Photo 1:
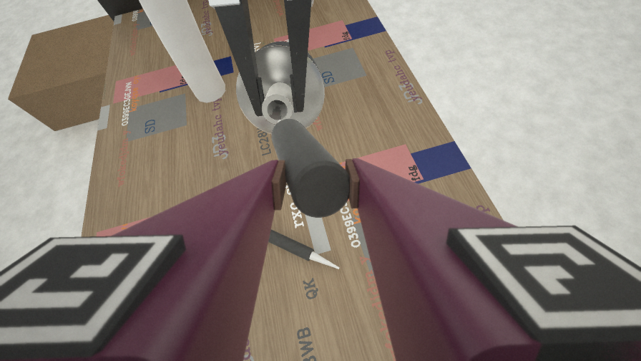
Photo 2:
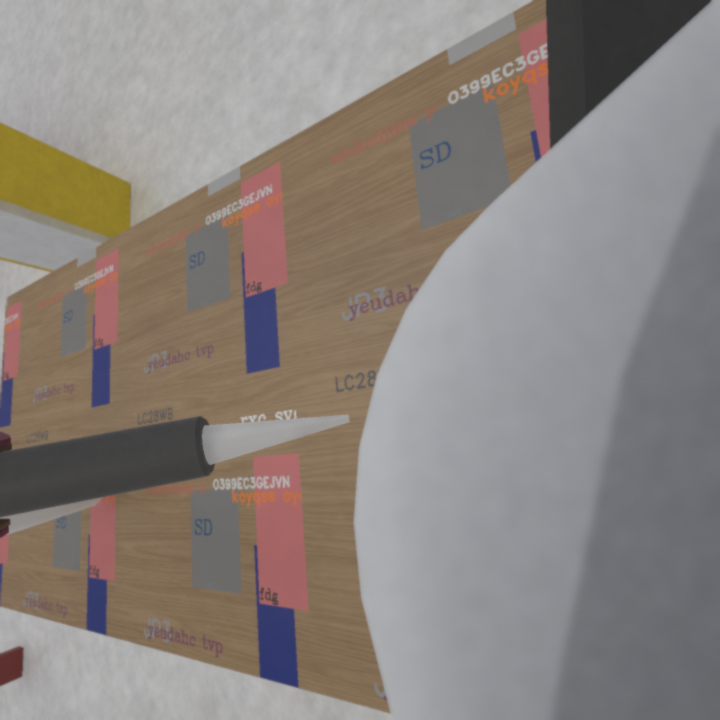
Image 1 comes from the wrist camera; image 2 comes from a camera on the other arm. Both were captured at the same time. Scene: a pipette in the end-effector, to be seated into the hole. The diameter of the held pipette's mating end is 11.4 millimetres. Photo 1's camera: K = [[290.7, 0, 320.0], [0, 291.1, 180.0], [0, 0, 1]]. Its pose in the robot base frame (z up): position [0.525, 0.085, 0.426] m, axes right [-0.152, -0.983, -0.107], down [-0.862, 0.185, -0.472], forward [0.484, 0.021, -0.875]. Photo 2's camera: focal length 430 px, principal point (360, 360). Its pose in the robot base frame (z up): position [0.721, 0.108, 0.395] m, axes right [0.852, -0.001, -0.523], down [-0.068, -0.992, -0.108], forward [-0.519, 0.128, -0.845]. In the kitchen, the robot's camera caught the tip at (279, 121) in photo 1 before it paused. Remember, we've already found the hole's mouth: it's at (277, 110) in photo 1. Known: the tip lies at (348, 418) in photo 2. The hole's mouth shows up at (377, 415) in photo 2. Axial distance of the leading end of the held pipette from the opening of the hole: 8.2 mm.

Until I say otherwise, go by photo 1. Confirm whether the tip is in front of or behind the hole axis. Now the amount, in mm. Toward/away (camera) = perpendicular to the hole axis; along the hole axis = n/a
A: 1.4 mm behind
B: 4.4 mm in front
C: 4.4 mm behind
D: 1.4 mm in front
C
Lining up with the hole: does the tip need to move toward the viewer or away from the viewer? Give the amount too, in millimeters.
toward, 4.4 mm
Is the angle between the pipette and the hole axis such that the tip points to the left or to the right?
left
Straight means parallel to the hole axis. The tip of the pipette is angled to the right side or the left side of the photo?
It is angled to the left side.
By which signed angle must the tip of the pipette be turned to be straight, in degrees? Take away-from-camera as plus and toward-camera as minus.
-9°
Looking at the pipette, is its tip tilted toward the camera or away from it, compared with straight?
away
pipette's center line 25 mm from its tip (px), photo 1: (284, 129)
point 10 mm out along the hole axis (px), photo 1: (276, 114)
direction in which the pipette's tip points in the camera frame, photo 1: [-0.23, -0.36, 0.90]
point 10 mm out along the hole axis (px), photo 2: (342, 415)
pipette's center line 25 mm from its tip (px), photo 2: (265, 434)
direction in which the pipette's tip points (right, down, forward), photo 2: [0.98, -0.17, 0.12]
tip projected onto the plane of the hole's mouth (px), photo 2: (376, 418)
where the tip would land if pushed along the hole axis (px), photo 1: (280, 117)
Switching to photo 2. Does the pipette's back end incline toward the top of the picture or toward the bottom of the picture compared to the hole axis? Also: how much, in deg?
down, 11°
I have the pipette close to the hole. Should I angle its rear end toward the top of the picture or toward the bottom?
Top
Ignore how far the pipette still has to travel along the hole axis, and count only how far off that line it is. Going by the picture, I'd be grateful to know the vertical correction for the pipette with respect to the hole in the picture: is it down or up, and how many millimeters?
Up, 0.8 mm
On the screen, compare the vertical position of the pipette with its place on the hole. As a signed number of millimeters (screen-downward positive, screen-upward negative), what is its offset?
+0.8 mm
